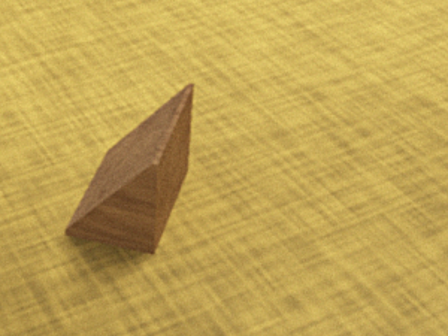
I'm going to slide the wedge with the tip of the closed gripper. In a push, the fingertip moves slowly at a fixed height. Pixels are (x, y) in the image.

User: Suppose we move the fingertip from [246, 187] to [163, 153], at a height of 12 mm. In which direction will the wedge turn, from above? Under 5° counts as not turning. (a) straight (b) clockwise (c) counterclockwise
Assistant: c
